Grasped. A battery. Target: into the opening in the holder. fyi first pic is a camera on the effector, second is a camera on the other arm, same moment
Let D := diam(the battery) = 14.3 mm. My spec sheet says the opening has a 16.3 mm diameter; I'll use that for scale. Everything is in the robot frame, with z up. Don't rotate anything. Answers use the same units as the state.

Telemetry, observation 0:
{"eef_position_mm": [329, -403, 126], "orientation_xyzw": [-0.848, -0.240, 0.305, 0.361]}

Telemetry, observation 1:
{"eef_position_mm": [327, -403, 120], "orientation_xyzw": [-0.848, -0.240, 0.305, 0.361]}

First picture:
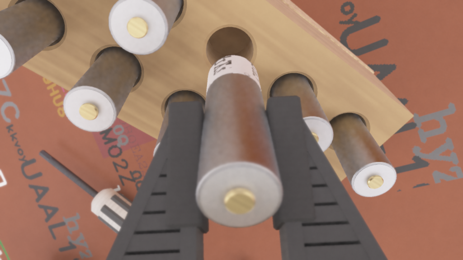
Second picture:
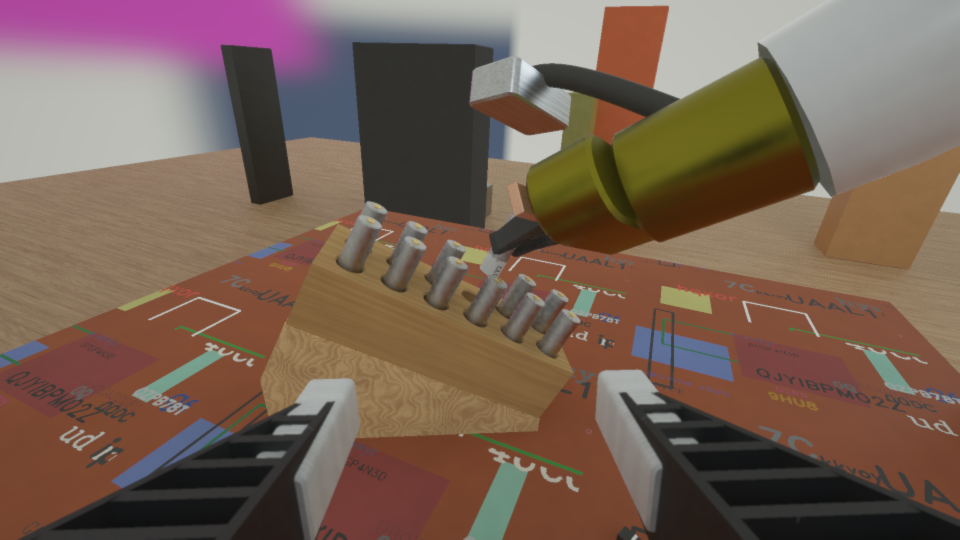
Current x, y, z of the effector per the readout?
[327, -403, 120]
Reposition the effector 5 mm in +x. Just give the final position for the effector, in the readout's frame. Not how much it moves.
[332, -403, 120]
